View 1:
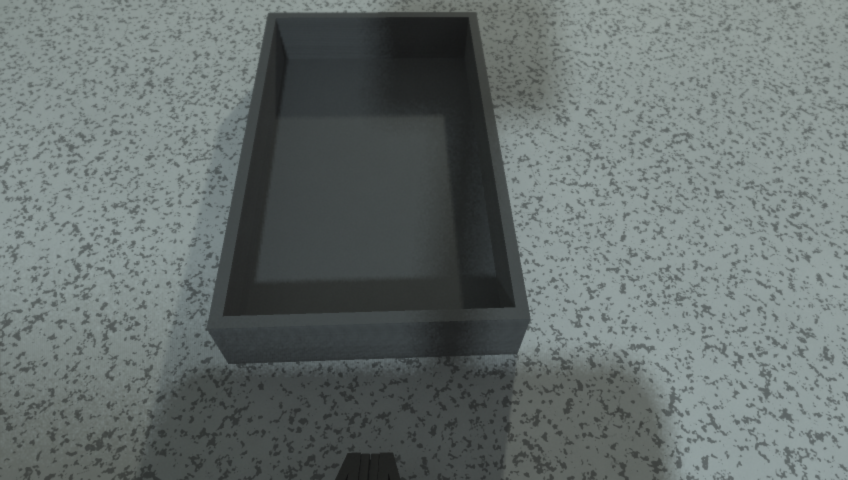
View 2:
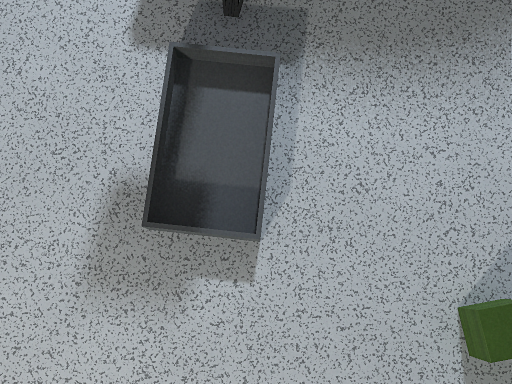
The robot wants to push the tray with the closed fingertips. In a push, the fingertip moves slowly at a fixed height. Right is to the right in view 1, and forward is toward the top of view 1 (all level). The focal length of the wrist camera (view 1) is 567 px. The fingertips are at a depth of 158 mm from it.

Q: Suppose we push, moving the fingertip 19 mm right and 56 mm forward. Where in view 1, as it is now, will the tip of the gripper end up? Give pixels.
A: [436, 290]

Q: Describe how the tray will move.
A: It slides, and turns counterclockwise by about 5° (seen from above).
